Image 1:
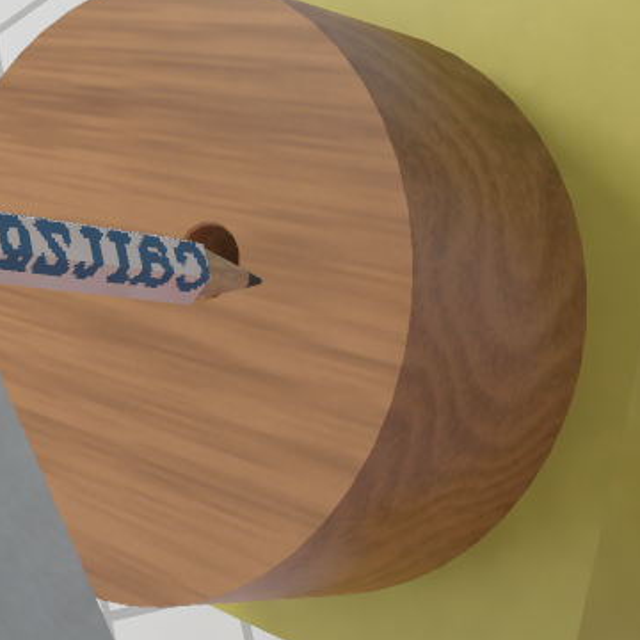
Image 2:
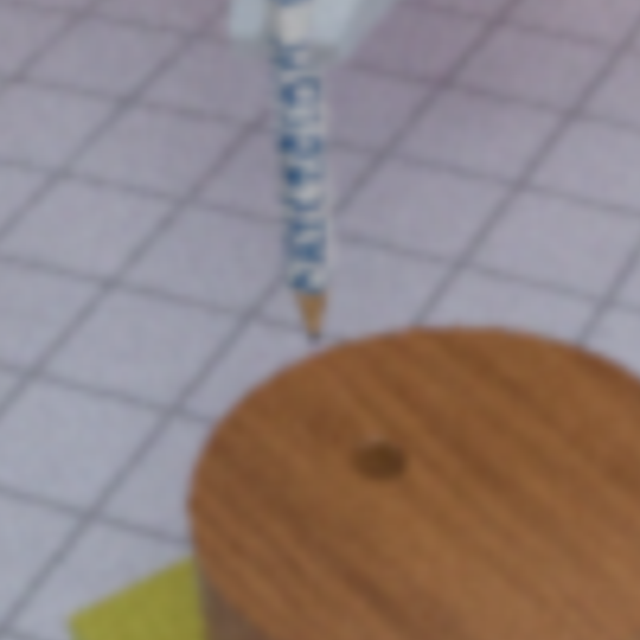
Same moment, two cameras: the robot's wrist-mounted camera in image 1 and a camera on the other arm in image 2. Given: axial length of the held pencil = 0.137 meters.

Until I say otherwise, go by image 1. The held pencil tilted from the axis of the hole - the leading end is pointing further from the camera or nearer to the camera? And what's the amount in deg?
0°
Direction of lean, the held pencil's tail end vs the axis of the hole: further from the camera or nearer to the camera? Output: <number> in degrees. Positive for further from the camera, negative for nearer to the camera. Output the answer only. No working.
0
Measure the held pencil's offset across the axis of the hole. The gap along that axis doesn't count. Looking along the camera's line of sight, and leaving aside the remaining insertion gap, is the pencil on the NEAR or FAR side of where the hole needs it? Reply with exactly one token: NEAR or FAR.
NEAR
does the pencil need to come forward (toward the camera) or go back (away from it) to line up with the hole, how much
back, 16.4 mm
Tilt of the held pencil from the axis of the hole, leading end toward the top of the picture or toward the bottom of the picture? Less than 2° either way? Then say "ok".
ok
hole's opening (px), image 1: [207, 260]
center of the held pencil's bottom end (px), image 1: [259, 281]
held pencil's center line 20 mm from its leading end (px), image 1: [125, 263]
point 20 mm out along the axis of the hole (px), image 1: [86, 244]
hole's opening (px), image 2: [378, 459]
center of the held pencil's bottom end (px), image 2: [314, 344]
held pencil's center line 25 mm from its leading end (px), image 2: [305, 207]
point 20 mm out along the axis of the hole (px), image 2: [373, 353]
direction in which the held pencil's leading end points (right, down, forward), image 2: [0.01, 0.62, 0.79]
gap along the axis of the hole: 0.0111 m
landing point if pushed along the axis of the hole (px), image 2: [318, 402]
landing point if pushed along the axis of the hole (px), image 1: [324, 290]
